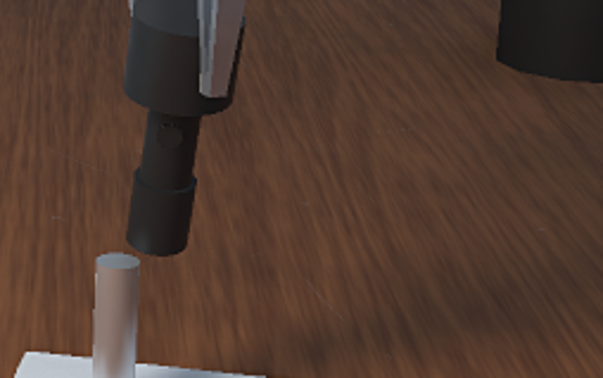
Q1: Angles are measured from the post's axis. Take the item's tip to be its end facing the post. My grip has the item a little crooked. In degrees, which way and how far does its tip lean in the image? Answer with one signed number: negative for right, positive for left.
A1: 5°
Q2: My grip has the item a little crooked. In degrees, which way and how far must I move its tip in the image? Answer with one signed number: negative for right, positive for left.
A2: -5°
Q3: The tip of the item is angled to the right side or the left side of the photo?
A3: It is angled to the left side.
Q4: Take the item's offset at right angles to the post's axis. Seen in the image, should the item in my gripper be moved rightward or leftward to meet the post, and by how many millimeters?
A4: Leftward, 10.0 mm
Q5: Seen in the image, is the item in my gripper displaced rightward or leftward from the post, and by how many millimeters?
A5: Rightward, 10.0 mm
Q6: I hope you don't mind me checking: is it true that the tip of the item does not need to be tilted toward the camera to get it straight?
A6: No
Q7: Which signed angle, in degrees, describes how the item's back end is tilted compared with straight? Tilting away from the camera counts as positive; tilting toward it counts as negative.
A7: -10°
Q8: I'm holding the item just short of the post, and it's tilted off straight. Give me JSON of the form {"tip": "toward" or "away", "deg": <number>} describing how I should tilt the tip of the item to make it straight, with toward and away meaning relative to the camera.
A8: {"tip": "toward", "deg": 10}
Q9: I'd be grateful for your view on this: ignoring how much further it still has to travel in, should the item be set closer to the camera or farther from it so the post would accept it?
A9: closer
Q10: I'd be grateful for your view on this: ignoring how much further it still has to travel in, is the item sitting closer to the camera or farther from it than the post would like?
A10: farther
